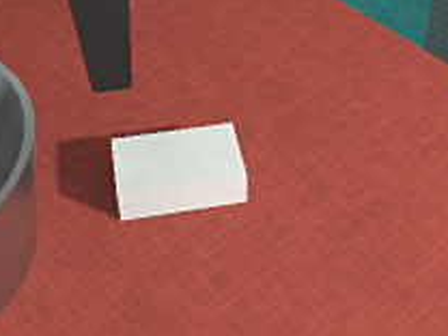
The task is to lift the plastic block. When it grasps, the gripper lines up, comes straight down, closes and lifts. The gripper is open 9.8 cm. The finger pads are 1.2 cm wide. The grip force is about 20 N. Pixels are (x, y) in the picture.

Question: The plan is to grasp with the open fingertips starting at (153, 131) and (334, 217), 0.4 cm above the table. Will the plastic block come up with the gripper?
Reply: No
